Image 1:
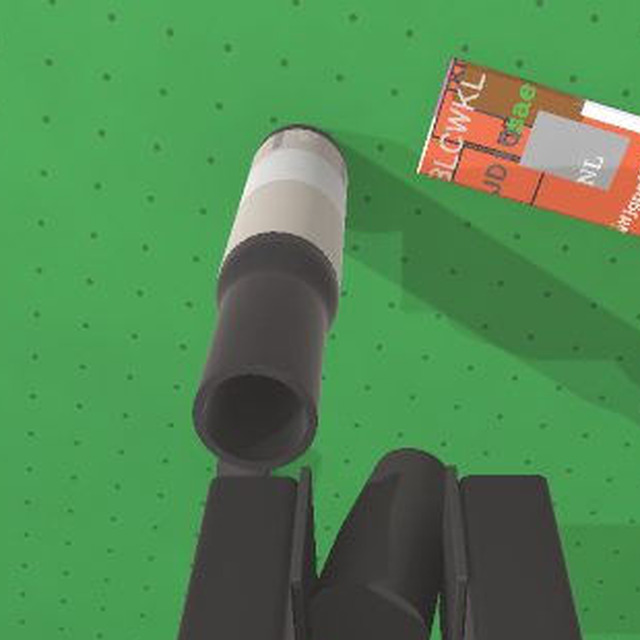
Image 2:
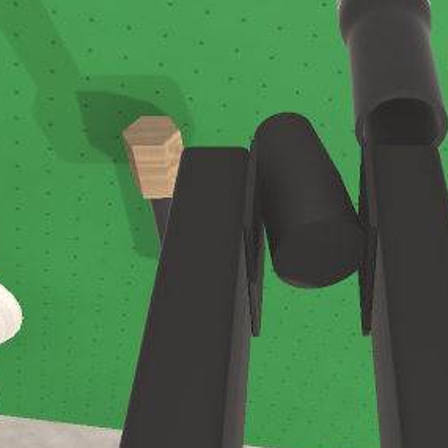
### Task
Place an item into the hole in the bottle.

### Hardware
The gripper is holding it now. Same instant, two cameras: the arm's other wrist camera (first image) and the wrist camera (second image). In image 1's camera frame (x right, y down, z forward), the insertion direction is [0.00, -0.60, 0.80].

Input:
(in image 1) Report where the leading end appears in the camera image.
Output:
(412, 480)

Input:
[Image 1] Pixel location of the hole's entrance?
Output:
(255, 419)

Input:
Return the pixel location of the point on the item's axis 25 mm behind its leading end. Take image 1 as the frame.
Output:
(371, 613)

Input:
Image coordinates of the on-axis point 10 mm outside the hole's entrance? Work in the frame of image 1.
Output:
(247, 462)

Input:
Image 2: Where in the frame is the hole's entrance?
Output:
(401, 128)

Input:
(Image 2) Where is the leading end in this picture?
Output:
(283, 136)

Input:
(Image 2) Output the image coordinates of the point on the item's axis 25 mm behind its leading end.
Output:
(316, 241)

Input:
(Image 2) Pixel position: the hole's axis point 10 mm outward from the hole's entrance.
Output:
(407, 164)

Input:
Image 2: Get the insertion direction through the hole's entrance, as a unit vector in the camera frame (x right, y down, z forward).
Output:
[0.00, -0.66, 0.75]

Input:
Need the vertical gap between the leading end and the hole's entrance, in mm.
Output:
7.8 mm

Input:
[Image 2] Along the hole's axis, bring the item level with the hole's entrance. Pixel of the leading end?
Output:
(284, 108)

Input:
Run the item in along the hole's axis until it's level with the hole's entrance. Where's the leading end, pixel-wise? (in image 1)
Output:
(410, 447)

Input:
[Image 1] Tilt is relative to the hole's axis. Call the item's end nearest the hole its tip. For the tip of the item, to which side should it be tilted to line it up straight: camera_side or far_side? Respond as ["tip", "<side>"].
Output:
["tip", "far_side"]

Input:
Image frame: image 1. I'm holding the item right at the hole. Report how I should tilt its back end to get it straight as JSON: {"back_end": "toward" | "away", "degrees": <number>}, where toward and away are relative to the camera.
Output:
{"back_end": "toward", "degrees": 2.1}

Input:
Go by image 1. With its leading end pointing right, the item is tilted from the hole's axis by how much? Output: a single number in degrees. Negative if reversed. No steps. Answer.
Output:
12.1

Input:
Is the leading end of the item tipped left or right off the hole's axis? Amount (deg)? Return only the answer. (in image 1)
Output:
Right, 12.1°

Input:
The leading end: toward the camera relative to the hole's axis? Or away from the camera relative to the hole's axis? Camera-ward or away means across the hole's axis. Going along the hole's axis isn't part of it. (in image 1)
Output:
Away

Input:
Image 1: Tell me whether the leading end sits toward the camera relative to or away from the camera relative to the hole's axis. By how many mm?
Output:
Away, 2.8 mm

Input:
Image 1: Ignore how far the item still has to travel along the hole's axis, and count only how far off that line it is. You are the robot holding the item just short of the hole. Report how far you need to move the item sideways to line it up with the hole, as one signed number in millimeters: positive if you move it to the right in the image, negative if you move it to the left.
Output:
-21.3 mm

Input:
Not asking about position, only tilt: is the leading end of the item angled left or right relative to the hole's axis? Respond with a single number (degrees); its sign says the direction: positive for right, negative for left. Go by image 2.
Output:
-12.3

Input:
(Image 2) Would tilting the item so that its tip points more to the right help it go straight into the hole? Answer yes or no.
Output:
yes
